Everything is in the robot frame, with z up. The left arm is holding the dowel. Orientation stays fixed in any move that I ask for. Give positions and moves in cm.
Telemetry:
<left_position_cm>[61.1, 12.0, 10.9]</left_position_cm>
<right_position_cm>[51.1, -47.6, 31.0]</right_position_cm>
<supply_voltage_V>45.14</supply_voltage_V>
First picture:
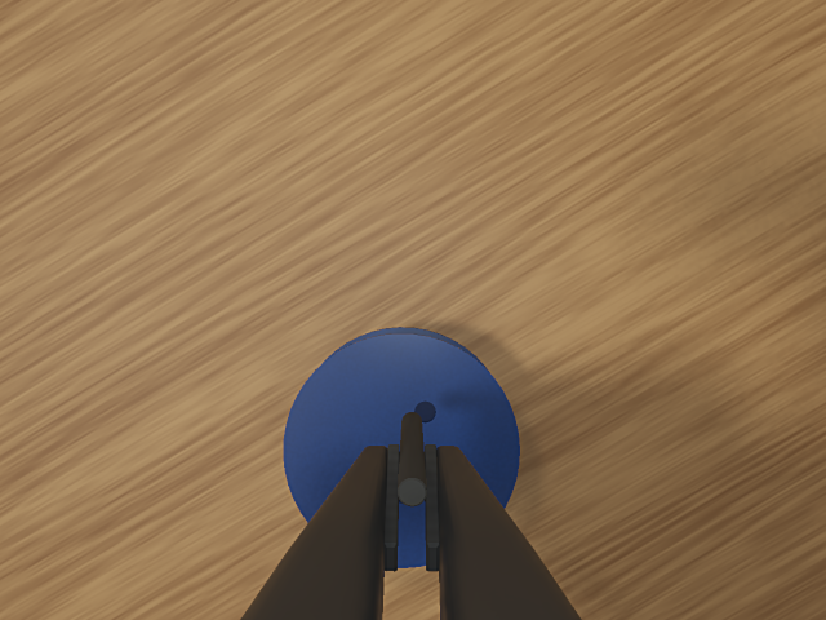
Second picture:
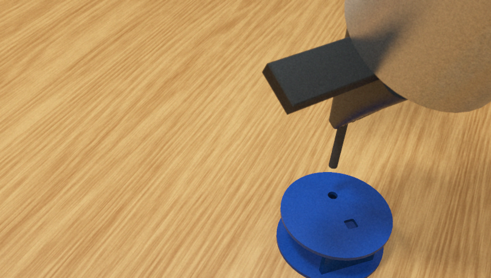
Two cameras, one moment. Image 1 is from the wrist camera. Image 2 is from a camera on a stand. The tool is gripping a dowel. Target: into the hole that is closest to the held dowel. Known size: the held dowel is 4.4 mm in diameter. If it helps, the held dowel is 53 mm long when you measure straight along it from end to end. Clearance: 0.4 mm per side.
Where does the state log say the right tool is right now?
[51.1, -47.6, 31.0]

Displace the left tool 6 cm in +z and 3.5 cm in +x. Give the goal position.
[64.6, 12.0, 16.9]
